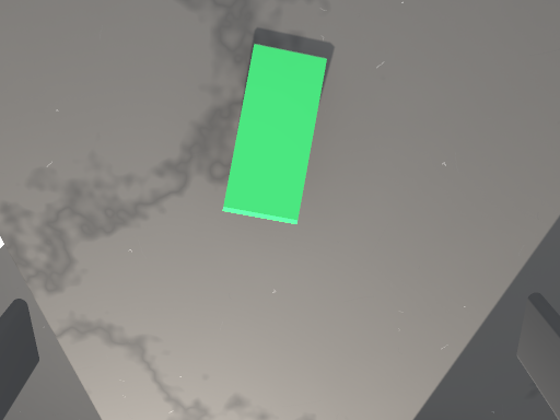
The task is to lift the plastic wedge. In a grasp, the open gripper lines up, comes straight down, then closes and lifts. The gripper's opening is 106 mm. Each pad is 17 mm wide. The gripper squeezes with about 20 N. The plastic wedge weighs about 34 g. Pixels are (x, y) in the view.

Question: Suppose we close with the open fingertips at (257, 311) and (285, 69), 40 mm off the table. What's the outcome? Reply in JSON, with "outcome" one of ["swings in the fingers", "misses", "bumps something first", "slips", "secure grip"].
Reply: {"outcome": "misses"}
